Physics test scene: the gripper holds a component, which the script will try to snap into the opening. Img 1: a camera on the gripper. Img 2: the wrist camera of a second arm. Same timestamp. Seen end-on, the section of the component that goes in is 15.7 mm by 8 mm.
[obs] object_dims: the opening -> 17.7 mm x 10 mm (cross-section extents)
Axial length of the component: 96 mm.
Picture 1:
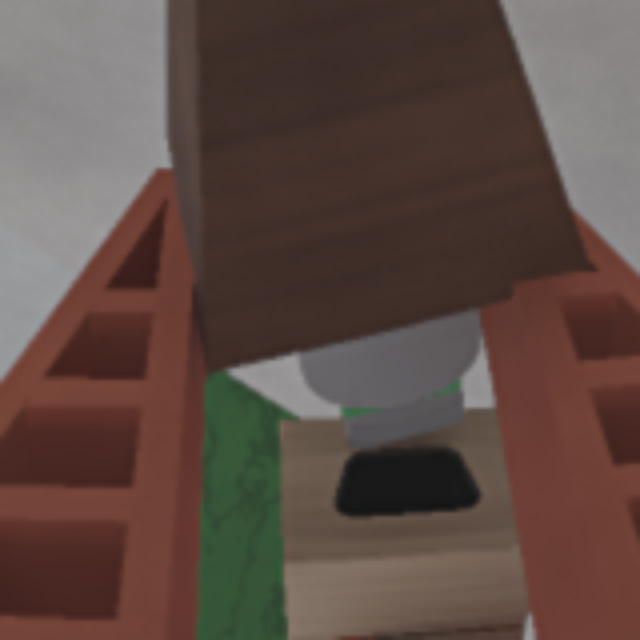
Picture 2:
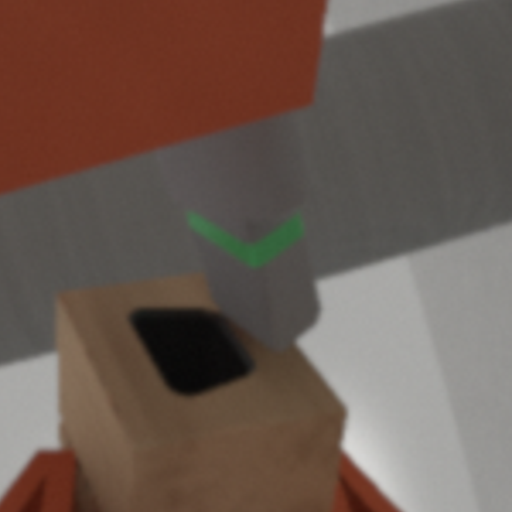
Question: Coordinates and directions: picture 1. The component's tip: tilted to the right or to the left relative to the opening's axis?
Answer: Right
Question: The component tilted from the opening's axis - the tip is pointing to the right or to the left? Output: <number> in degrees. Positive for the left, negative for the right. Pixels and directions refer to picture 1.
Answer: -5
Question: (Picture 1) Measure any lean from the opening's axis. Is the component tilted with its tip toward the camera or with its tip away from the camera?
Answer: It's tilted 17° with its tip away from the camera.
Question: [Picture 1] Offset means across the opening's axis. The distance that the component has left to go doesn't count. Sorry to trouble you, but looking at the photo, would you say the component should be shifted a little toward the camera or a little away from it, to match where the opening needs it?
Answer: toward
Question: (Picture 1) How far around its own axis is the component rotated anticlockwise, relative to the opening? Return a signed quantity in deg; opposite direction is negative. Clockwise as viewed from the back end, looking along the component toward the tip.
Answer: +8
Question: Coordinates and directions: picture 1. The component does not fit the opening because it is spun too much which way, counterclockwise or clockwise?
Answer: counterclockwise
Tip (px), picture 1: (402, 414)
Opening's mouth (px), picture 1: (405, 480)
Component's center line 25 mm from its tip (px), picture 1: (388, 328)
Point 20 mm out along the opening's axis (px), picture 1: (409, 379)
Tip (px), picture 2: (272, 317)
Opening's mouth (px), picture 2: (192, 345)
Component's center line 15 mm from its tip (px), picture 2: (243, 205)
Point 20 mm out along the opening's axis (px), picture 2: (202, 188)
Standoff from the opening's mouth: 2.3 mm
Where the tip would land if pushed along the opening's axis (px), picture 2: (270, 334)
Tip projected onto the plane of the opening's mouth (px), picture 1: (401, 425)
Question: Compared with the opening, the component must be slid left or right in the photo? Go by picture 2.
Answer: Left
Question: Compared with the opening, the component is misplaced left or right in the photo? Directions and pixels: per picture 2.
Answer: Right
